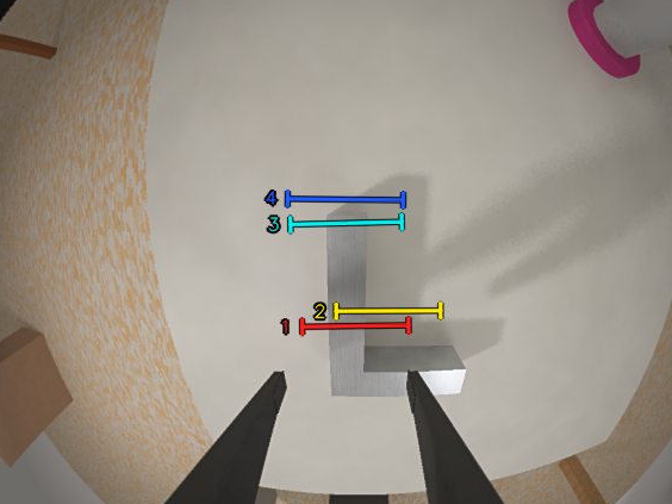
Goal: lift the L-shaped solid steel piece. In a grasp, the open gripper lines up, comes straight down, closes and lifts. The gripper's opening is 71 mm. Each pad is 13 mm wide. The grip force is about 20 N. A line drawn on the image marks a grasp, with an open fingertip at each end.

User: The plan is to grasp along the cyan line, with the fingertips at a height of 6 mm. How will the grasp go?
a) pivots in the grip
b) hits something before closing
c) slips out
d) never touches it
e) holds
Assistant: a
